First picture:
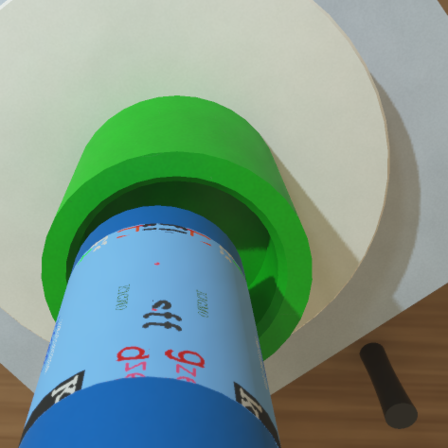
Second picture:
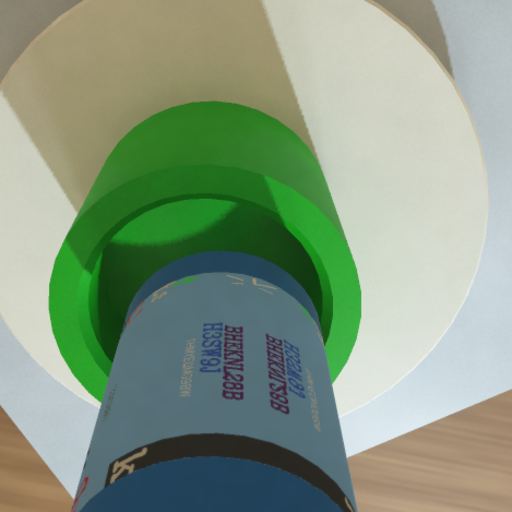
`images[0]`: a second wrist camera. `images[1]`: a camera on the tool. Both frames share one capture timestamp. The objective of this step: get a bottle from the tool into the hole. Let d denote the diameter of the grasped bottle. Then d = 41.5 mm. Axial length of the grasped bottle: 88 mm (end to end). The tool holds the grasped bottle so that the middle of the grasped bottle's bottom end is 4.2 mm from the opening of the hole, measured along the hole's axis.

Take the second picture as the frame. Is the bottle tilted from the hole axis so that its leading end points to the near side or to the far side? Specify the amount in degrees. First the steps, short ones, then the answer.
Leading end at (222, 334)
30 mm back along its center line: (218, 428)
If it were straight, that would be at (219, 428)
The difference has a component of 0.0 px to the far side
At about 4.72 px/mm, that's 0.0 / 4.72 = 0.0 mm
Its back end leans asin(0.0 / 30) = 0° that way
So: 0°
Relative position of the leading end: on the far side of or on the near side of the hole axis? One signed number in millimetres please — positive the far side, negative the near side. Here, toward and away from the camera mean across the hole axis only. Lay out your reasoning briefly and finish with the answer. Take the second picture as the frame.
The second picture: leading end at (222, 334), hole at (205, 312)
The first picture: leading end at (158, 280), hole at (176, 279)
Let g be the gap along the axis, d the offset away from the second picture's camera, and s the offset to the right in the second picture
s ≈ 3.9 mm
In the second picture it looks 4.5 mm out along the axis: 0.51 g + 0.86 d - 0.02 s = 4.5
In the first picture it looks 0.3 mm out along the axis: 0.51 g - 0.85 d + 0.13 s = 0.3
Solving: g = 4.3 mm, d = 2.8 mm
So: 2.8
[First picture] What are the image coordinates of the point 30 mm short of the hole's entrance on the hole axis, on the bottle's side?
(176, 355)
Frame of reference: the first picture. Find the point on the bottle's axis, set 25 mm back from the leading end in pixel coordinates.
(155, 343)
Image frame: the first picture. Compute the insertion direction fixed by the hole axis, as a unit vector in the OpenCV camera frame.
[0.02, -0.35, 0.94]
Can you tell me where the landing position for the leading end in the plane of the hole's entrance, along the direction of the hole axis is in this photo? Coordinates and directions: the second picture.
(222, 324)
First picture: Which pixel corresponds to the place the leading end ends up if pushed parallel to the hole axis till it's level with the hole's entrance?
(159, 271)
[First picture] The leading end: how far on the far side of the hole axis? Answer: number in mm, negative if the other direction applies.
-2.1
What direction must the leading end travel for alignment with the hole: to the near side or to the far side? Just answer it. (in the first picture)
Far side
